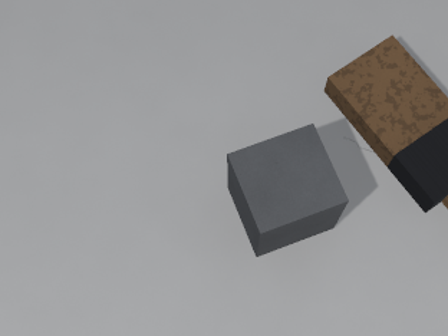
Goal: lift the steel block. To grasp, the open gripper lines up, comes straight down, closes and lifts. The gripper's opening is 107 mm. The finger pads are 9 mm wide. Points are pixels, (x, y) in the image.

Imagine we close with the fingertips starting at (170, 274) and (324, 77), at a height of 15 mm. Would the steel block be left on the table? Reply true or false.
true
